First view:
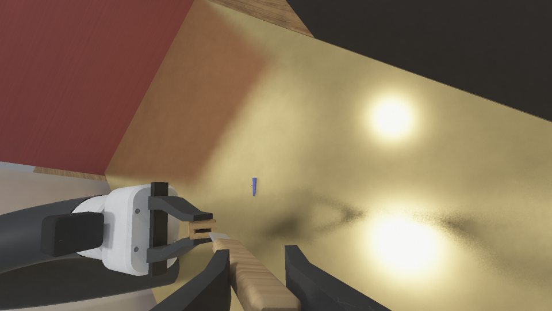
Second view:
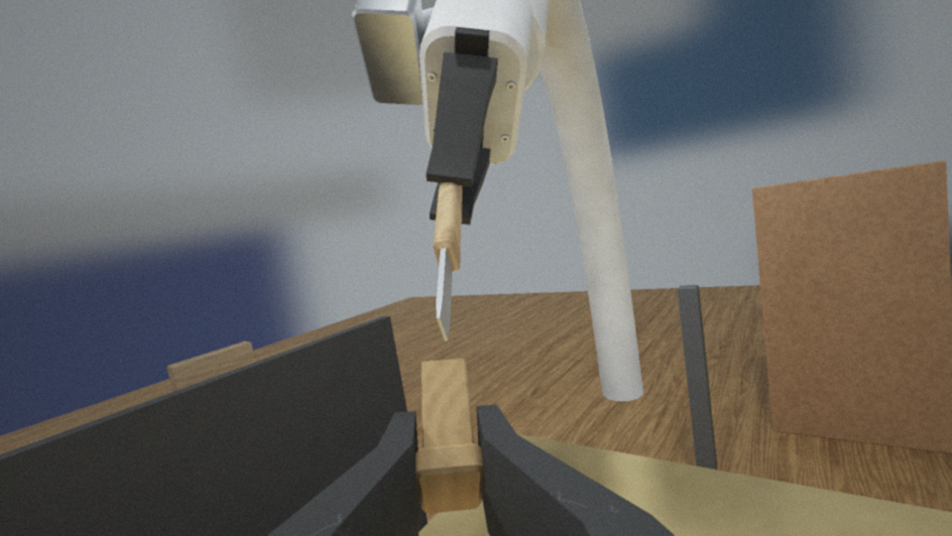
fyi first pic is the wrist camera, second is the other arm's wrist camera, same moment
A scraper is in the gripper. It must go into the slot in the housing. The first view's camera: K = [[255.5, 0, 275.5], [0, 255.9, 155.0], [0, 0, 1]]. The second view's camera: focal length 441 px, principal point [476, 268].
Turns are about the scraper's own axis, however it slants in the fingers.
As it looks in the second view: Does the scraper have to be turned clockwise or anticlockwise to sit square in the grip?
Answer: clockwise
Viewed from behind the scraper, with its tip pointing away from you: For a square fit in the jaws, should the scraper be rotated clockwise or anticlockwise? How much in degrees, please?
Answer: 12.6° anticlockwise
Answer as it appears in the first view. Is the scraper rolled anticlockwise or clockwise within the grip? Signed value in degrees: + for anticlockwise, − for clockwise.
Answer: -12.6
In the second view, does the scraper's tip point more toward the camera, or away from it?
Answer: toward
